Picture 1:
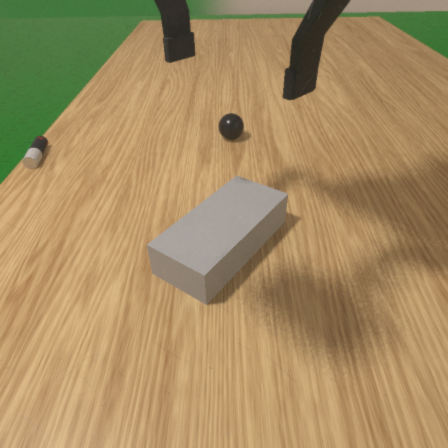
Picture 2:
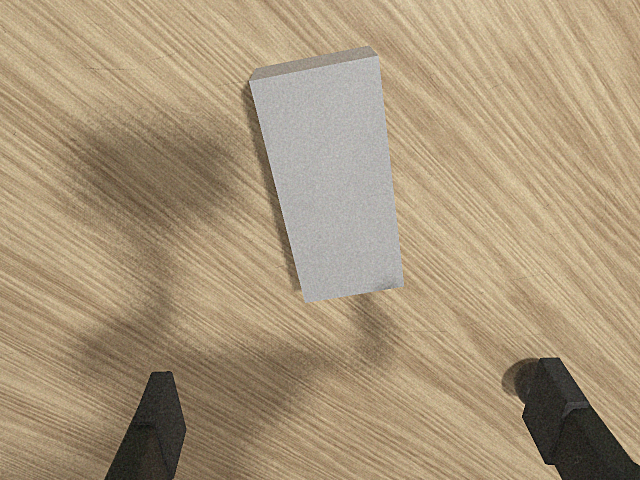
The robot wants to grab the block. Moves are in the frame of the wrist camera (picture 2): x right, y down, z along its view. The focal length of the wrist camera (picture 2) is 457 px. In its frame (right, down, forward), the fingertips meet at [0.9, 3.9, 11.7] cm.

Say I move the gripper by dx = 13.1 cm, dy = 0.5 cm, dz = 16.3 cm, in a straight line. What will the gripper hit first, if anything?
The table

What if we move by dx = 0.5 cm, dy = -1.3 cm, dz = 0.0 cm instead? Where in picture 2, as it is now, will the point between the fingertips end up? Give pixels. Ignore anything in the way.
[375, 343]

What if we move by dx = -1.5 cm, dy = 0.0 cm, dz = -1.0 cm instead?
[294, 408]
